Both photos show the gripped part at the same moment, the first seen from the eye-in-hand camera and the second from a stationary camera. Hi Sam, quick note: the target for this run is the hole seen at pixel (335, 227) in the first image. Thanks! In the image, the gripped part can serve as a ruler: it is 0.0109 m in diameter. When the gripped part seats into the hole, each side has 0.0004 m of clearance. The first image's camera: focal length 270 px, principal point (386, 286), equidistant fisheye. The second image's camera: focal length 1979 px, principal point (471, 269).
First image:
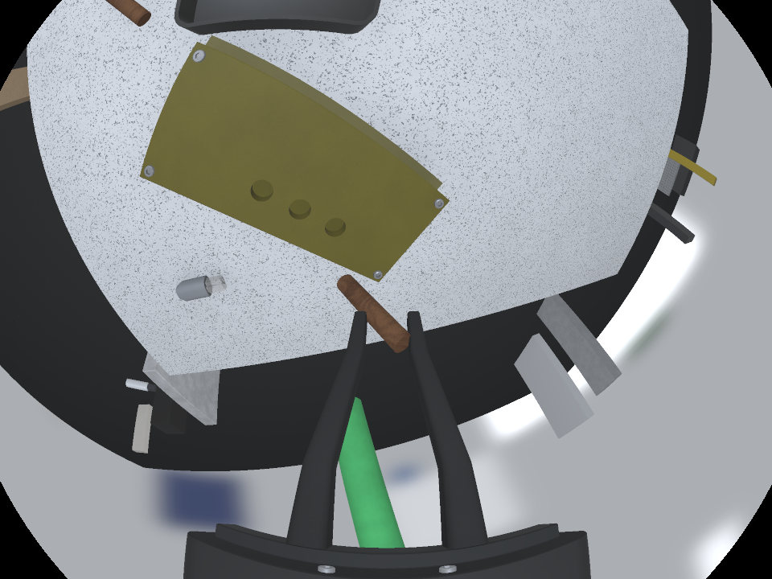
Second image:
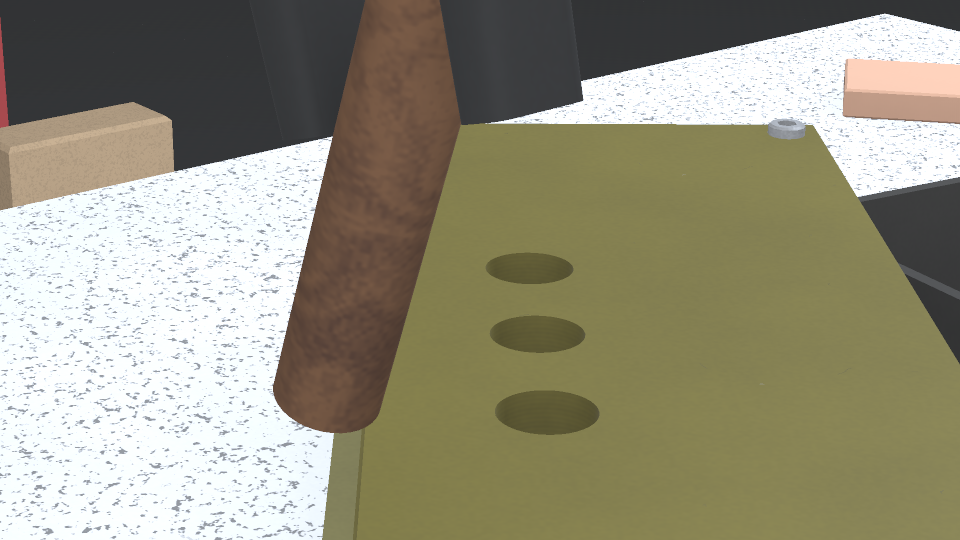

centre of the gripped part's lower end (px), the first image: (345, 282)
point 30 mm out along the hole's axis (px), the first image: (343, 258)
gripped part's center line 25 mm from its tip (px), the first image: (368, 307)
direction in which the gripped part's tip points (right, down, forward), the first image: [-0.59, -0.53, 0.60]
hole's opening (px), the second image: (547, 412)
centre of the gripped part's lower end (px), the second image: (327, 396)
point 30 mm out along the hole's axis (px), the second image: (553, 153)
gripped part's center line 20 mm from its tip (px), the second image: (369, 235)
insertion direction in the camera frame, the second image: [-0.01, 0.93, 0.36]
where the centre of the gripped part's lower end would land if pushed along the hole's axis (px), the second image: (329, 496)
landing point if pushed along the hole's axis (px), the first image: (342, 270)

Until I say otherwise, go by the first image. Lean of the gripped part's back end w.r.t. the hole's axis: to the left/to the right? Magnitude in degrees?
20 degrees right

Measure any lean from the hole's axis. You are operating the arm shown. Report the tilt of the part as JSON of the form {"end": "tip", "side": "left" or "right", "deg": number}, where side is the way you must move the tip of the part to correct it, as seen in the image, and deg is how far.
{"end": "tip", "side": "right", "deg": 20}

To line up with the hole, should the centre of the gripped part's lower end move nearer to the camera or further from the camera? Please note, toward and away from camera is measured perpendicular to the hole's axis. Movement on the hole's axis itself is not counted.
nearer
